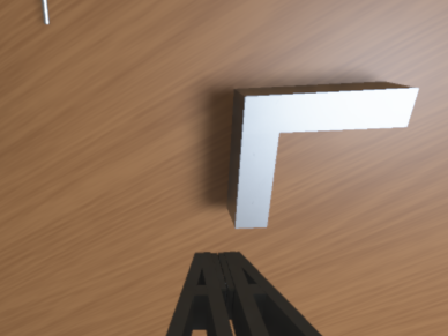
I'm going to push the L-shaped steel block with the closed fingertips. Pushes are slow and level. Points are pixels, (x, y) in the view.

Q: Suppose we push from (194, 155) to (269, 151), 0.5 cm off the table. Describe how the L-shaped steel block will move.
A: It slides, and turns counterclockwise by about 15° (seen from above).
